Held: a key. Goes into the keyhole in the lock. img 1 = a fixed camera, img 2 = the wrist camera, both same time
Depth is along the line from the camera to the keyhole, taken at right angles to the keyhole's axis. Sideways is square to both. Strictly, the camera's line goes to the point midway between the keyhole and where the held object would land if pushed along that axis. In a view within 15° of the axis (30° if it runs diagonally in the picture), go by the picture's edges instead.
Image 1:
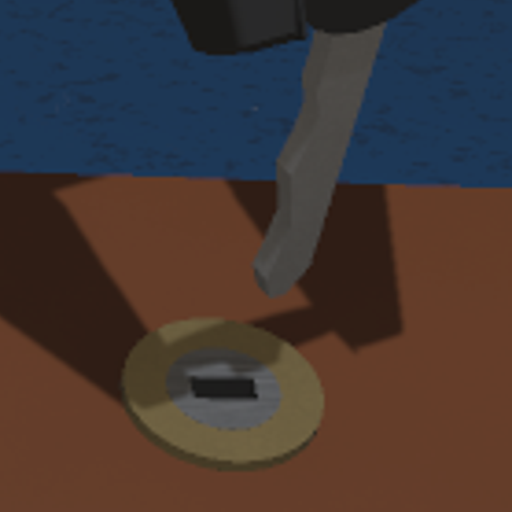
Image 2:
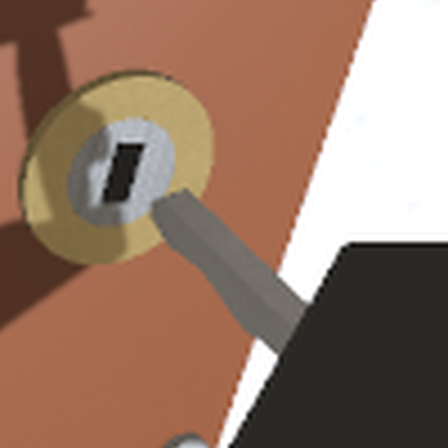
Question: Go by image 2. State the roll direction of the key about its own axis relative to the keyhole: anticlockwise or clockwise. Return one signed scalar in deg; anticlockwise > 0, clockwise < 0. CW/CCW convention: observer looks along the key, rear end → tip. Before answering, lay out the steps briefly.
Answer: Across its tip, its midline runs from [150, 210] to [174, 200]
Matched to the keyhole, that would run from [150, 204] to [174, 205]
So it's rolled about 25° anticlockwise
=> 25

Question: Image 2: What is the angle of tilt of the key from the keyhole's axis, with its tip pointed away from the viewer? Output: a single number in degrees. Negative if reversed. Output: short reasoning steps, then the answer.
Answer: If it were straight, the key would be seen about 43° from end-on
It's seen about 42° from end-on
Its rear end leans 43 - 42 = 1° toward the viewer, so its tip points away from the viewer
=> 1

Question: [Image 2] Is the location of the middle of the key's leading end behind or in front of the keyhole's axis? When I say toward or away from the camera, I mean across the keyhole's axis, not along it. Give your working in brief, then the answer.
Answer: Image 2: tip at [162, 205], keyhole at [122, 173]
Image 1: tip at [270, 288], keyhole at [223, 388]
Let g be the gap along the axis, d the offset away from image 2's camera, and s the offset to the right in image 2
s ≈ 0.6 mm
In image 2 it looks 4.7 mm out along the axis: 0.65 g + 0.76 d = 4.7
In image 1 it looks 10.8 mm out along the axis: 0.75 g - 0.64 d - 0.18 s = 10.8
Solving: g = 11.5 mm, d = -3.6 mm
=> in front
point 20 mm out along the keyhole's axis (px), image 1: [268, 240]
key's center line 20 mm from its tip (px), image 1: [318, 128]
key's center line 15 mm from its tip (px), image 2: [246, 290]
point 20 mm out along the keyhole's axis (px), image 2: [224, 276]
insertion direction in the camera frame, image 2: [-0.61, -0.34, 0.71]
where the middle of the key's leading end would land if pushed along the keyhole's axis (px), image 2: [106, 148]
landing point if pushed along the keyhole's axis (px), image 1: [244, 371]

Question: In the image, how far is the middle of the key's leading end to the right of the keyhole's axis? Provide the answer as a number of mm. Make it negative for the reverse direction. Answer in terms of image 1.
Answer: 1.6

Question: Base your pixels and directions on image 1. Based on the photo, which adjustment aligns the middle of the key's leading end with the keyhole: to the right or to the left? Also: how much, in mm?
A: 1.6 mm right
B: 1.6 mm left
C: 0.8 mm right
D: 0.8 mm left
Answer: B
